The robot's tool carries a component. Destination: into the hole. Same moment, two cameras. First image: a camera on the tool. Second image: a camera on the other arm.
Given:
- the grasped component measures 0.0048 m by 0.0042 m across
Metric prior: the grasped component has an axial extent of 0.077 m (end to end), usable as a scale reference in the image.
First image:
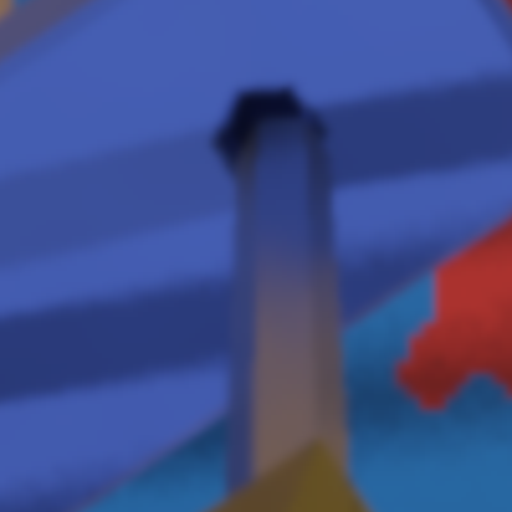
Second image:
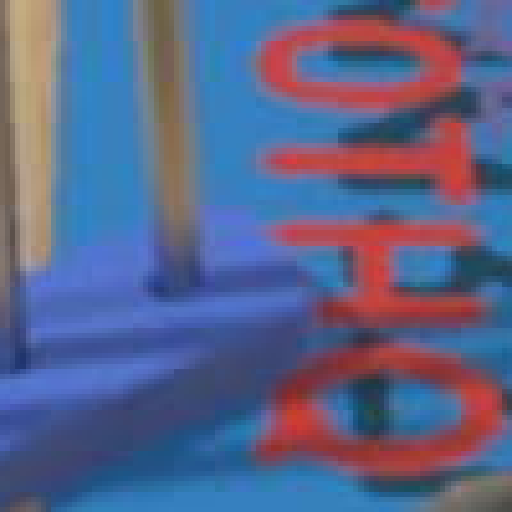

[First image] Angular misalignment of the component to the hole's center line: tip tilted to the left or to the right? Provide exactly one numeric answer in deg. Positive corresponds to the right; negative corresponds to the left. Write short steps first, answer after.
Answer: Tip at [283, 156]
20 mm back along its center line: [285, 326]
If it were straight, that would be at [310, 316]
The difference has a component of 26.8 px to the left
At about 22.76 px/mm, that's 26.8 / 22.76 = 1.2 mm
Its back end leans asin(1.2 / 20) = 3° that way, so its tip points to the right
Answer: 3
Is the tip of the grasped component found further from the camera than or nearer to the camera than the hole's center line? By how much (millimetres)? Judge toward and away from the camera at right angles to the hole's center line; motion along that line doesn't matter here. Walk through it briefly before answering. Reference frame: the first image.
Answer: The first image: tip at [283, 156], hole at [269, 137]
The second image: tip at [179, 286], hole at [172, 282]
Let g be the gap along the axis, d the offset away from the first image's camera, and s the offset to the right in the first image
s ≈ 0.5 mm
In the first image it looks 1.1 mm out along the axis: 0.33 g + 0.94 d - 0.01 s = 1.1
In the second image it looks -0.4 mm out along the axis: 0.76 g - 0.63 d + 0.13 s = -0.4
Solving: g = 0.3 mm, d = 1.1 mm
Answer: further, 1.1 mm
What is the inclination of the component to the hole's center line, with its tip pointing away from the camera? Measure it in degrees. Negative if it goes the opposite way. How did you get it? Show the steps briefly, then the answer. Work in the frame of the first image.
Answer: If it were straight, the component would be seen about 20° from end-on
It's seen about 21° from end-on
Its back end leans 21 - 20 = 1° further from the camera, so its tip points nearer to the camera
Answer: -1
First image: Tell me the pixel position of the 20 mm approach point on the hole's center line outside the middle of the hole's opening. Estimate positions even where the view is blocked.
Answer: [294, 292]
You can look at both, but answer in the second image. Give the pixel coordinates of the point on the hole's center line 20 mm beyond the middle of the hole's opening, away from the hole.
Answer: [171, 129]
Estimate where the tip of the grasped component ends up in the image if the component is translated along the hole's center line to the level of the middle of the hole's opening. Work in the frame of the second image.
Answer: [179, 288]
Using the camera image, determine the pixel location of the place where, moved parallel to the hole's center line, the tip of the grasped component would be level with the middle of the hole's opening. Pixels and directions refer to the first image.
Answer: [283, 155]
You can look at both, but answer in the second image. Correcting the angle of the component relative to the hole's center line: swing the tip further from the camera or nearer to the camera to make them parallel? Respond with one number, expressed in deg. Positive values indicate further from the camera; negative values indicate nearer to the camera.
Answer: -1
